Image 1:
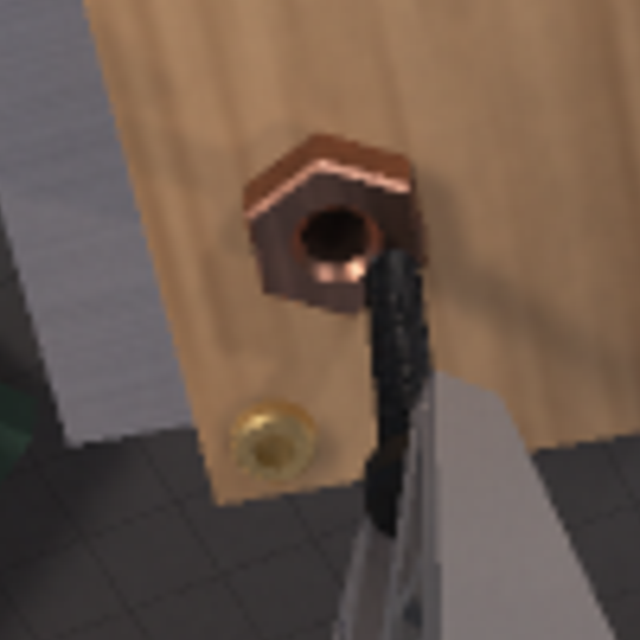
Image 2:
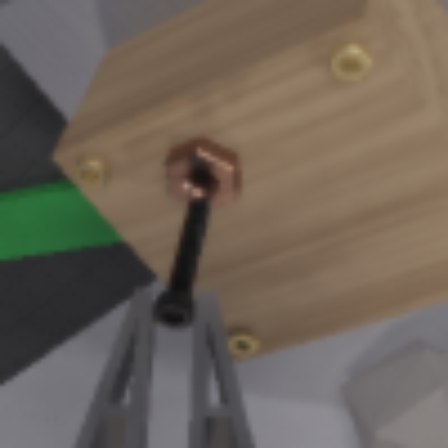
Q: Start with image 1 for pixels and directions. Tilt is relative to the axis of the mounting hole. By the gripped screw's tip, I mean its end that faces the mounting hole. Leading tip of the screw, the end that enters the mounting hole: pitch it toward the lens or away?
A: Toward the lens
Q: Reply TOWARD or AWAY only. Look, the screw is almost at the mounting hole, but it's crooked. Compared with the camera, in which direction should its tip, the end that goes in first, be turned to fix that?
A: TOWARD
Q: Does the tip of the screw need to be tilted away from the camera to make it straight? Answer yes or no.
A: no
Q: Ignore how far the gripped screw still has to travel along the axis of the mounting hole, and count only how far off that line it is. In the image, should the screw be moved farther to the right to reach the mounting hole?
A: No
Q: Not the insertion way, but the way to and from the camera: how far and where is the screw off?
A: 1.8 mm too far from the camera
